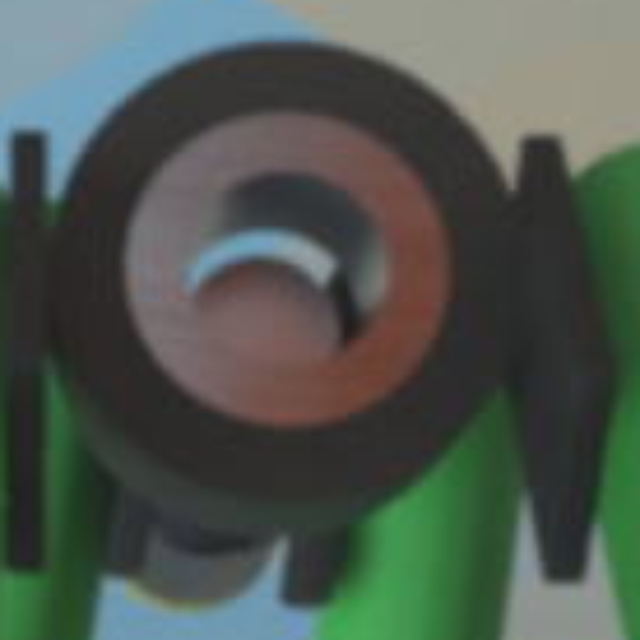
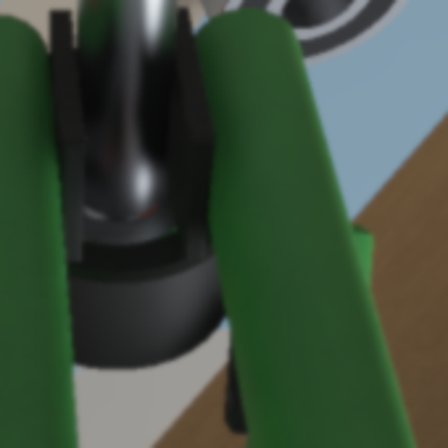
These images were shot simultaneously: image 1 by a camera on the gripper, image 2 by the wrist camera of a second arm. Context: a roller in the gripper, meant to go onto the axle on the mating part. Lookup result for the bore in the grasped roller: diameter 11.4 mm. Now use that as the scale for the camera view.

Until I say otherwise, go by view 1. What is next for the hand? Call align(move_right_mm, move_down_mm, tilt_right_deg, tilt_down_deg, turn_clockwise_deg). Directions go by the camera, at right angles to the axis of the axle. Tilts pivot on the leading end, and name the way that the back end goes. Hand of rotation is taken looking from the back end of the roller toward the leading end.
align(-0.4, 0.5, 0, 0, 0)
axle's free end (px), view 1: (260, 330)
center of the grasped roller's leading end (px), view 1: (266, 321)
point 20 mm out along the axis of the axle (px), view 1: (288, 256)
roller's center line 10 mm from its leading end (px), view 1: (280, 285)
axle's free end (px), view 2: (118, 184)
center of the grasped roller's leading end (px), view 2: (115, 182)
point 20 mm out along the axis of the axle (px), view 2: (112, 311)
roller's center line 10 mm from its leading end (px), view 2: (112, 247)
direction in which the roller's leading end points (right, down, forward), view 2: [-0.07, -0.73, -0.68]
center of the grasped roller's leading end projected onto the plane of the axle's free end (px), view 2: (115, 181)
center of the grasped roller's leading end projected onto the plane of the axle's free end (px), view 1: (266, 321)
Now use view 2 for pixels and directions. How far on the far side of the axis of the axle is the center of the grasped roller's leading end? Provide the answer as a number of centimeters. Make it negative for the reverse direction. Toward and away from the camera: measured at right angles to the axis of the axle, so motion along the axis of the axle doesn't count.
0.05
